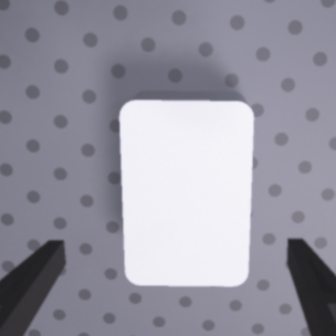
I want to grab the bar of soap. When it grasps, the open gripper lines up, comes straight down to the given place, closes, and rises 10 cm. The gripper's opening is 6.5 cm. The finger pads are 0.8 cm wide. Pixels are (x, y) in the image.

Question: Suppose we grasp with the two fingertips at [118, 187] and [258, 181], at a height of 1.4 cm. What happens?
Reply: It's held firmly, and lifts cleanly.
